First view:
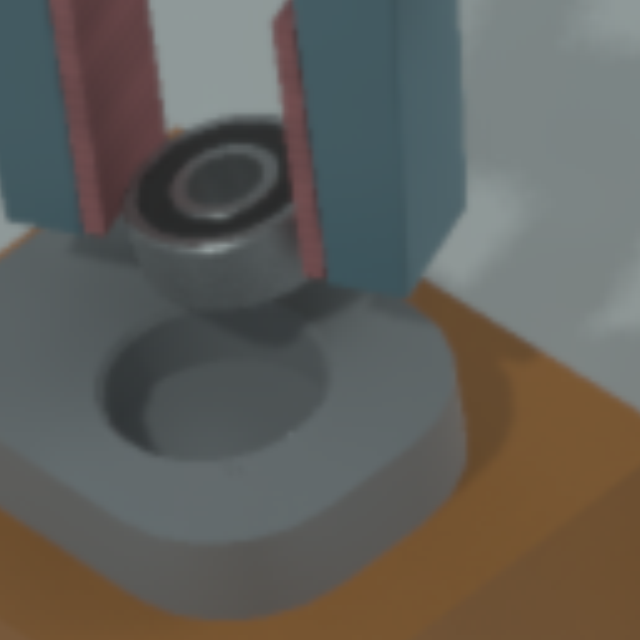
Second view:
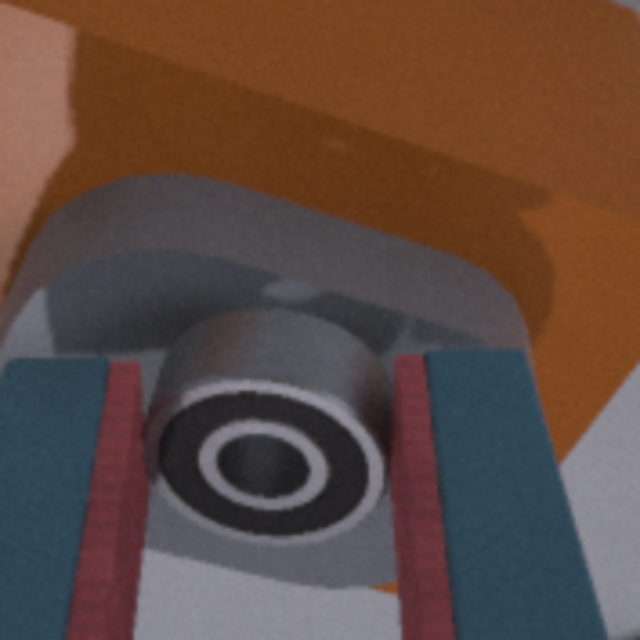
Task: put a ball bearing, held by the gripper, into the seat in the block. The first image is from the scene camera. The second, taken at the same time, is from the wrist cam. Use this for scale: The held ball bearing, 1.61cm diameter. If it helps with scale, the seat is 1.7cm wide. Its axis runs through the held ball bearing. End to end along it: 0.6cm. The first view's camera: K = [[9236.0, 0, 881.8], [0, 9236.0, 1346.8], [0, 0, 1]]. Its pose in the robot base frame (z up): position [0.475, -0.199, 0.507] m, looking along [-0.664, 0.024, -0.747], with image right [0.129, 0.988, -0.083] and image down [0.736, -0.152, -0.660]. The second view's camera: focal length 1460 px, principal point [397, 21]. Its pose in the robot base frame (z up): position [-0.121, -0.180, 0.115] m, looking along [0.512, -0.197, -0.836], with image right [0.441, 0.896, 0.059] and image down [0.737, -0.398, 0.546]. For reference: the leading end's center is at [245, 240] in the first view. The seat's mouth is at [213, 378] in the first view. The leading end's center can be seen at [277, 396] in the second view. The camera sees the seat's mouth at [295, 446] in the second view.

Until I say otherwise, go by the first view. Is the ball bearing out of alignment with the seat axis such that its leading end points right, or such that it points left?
Right
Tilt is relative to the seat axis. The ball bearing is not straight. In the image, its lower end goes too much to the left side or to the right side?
right
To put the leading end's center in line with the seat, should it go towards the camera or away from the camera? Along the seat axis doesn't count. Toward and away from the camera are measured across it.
Towards
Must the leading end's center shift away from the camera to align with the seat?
No
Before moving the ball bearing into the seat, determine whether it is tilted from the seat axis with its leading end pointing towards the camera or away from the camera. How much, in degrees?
Towards, 4°
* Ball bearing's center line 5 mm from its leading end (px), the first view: [227, 189]
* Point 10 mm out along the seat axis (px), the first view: [195, 278]
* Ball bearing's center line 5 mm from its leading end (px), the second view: [265, 455]
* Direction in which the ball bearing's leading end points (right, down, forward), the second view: [0.09, -0.54, 0.84]
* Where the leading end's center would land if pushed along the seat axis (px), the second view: [278, 346]
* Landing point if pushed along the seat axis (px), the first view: [253, 285]
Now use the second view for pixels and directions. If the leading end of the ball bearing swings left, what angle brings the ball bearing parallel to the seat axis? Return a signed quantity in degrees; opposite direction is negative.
8
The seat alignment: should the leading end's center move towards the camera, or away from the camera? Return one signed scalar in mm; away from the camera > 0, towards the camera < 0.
10.3
